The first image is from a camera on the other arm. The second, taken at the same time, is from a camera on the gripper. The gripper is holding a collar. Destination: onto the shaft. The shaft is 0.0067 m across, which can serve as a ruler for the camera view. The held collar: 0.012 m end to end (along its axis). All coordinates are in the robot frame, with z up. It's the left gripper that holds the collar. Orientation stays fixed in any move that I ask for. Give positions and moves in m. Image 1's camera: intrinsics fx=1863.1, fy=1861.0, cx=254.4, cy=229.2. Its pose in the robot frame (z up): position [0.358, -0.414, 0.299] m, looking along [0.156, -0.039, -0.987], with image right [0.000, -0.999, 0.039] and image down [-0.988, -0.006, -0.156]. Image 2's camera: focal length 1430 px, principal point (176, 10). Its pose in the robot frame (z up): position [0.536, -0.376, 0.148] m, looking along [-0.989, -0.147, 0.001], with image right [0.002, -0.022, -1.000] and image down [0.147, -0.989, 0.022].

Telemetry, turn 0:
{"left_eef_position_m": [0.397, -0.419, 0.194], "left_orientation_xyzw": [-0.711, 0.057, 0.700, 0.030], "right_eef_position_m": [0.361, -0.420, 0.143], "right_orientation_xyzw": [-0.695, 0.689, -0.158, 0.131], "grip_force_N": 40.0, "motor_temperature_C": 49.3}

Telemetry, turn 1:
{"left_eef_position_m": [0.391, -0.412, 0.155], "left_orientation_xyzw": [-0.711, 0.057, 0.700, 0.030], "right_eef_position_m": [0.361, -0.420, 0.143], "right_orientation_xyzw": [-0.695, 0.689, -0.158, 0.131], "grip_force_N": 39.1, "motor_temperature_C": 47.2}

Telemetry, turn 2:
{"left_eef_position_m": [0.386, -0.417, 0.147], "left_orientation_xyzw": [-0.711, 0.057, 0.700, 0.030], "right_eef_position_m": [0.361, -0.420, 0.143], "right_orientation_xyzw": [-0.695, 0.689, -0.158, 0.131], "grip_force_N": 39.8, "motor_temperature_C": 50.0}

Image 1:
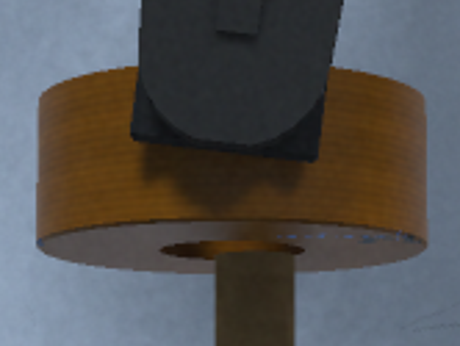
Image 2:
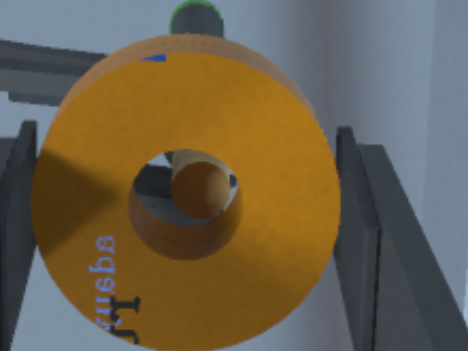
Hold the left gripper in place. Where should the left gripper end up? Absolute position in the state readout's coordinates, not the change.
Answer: [0.386, -0.417, 0.147]
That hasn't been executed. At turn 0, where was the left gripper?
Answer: [0.397, -0.419, 0.194]
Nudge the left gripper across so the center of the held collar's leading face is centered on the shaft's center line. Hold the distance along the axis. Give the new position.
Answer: [0.386, -0.419, 0.145]
